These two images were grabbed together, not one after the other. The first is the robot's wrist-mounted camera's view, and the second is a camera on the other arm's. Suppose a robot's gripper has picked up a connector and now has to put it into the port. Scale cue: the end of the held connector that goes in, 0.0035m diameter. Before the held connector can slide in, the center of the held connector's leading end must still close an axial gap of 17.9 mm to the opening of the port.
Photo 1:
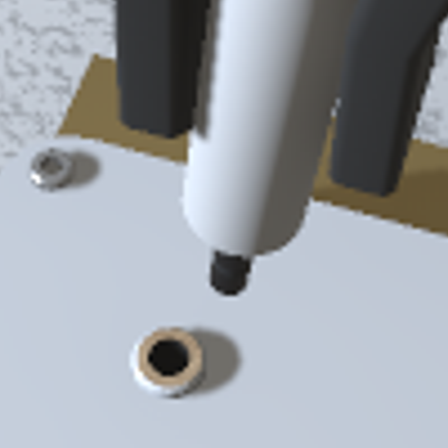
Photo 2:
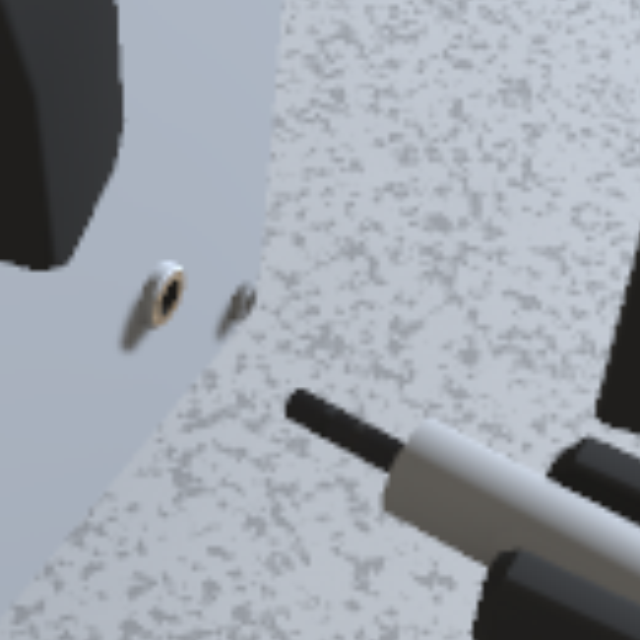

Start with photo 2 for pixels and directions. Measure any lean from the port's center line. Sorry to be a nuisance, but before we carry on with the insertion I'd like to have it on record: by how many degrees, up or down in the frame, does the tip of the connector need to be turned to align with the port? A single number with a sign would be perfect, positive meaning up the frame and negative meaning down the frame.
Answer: -3°
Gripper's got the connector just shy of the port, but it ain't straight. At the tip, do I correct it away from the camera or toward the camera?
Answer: Toward
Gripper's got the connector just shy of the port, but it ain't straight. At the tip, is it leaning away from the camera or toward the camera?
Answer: Away
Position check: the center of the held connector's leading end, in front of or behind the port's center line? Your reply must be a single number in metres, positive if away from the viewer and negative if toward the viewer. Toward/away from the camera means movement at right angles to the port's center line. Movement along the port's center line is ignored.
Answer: -0.0035
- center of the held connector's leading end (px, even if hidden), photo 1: [228, 281]
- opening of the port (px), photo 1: [169, 357]
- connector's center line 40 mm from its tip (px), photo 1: [283, 11]
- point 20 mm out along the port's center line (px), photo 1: [167, 254]
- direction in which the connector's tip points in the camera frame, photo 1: [-0.07, 0.57, 0.82]
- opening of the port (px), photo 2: [169, 298]
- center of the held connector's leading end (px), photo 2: [290, 401]
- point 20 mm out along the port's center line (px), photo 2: [335, 373]
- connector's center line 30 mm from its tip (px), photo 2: [552, 542]
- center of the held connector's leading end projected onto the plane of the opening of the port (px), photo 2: [140, 332]
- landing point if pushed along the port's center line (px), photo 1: [224, 371]
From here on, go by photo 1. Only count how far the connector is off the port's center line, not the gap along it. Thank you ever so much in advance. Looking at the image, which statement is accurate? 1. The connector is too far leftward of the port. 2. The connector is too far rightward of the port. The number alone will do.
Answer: 2
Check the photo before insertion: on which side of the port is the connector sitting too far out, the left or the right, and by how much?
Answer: The right, 5.4 mm
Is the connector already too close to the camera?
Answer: Yes
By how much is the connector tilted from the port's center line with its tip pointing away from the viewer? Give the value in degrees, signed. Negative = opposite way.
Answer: 2
